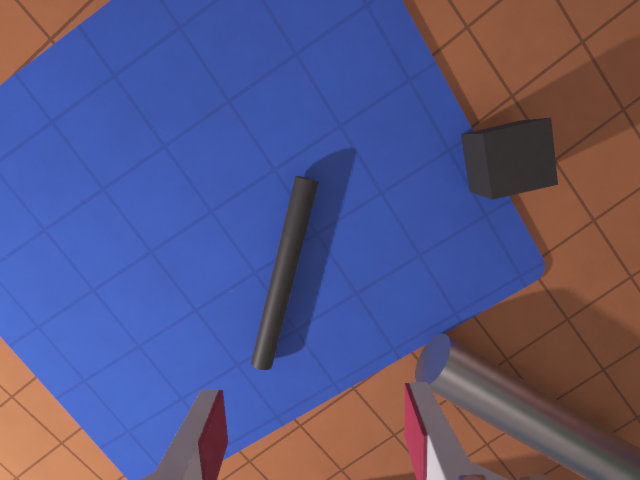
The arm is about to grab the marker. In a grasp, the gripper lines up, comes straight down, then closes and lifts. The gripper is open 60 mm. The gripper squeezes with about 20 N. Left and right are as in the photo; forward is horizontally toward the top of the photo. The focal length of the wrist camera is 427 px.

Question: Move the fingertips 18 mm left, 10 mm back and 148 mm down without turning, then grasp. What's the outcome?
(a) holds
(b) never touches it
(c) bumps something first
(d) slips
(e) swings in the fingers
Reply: b

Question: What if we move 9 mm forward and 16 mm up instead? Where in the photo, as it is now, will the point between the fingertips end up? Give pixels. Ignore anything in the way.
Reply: (314, 419)

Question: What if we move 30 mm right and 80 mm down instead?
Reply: (374, 316)
